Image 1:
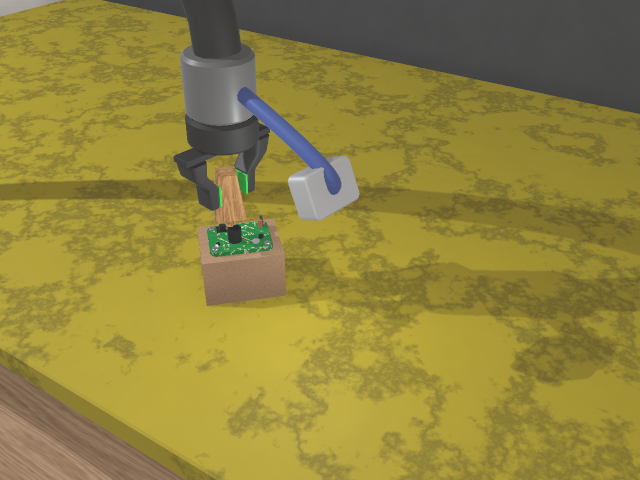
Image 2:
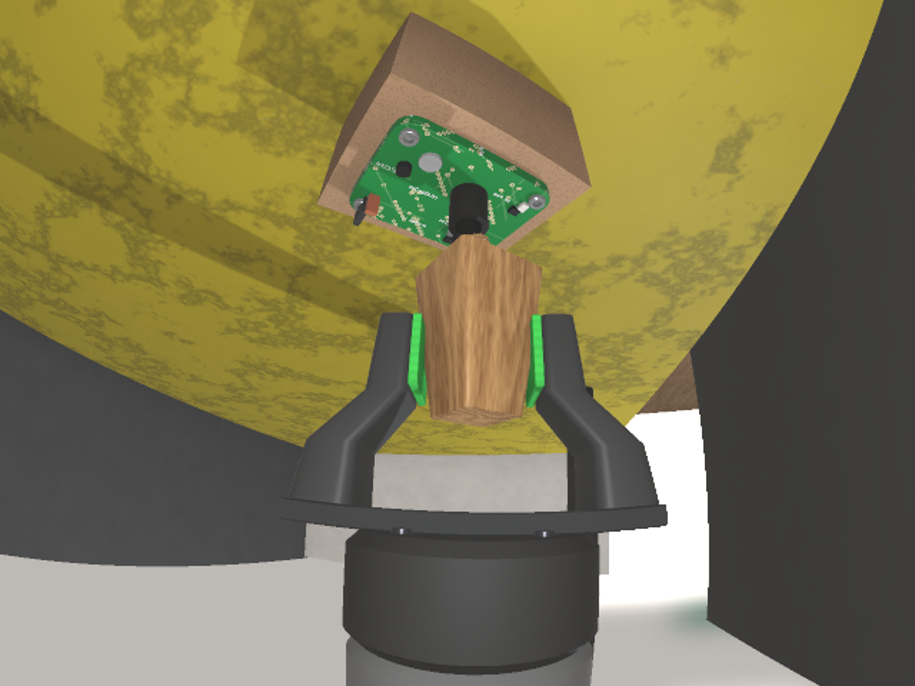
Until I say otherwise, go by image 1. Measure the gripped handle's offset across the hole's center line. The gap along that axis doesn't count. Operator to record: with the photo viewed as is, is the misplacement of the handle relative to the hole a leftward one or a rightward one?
Leftward
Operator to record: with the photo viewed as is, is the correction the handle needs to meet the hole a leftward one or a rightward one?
Rightward
